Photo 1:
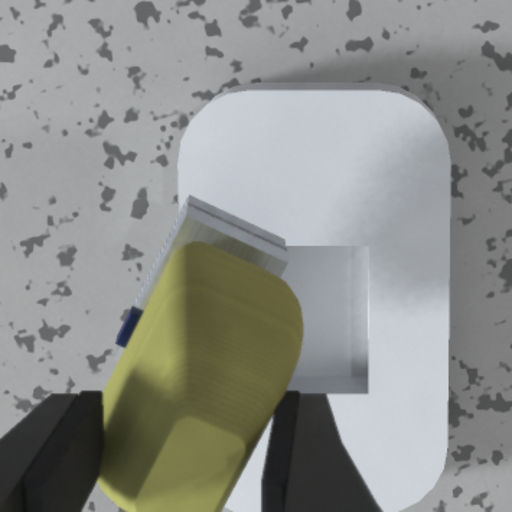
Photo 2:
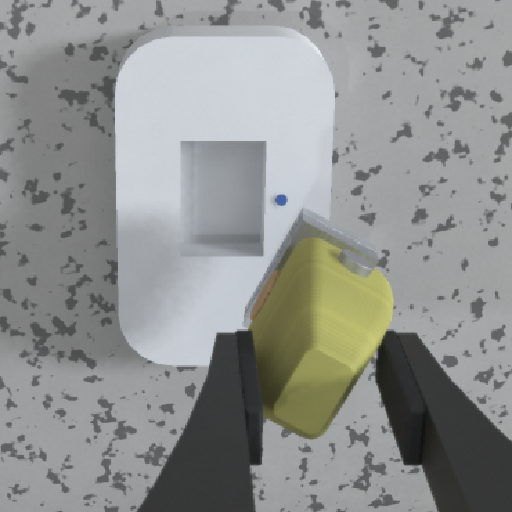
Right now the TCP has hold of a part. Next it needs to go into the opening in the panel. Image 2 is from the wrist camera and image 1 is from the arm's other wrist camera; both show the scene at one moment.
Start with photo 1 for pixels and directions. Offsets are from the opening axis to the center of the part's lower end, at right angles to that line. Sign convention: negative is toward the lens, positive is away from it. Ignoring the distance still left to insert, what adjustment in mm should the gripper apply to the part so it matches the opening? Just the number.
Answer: 4.7

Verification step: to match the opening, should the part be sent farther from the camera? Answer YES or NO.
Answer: YES

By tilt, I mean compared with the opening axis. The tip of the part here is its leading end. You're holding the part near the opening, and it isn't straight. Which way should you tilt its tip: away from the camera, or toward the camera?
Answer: away

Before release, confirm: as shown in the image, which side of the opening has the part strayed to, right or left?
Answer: Left

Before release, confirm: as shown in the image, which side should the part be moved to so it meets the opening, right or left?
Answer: Right

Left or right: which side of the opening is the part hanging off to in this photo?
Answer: left

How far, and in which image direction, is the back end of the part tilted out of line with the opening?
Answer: 6.7° to the right

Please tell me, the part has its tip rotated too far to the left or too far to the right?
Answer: Too far to the left.

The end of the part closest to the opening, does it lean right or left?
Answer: It leans left.

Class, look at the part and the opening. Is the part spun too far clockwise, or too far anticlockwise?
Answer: clockwise

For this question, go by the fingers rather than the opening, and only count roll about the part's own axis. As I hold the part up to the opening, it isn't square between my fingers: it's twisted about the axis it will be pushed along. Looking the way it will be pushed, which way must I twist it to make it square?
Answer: Counterclockwise

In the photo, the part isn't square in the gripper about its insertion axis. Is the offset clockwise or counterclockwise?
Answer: Clockwise
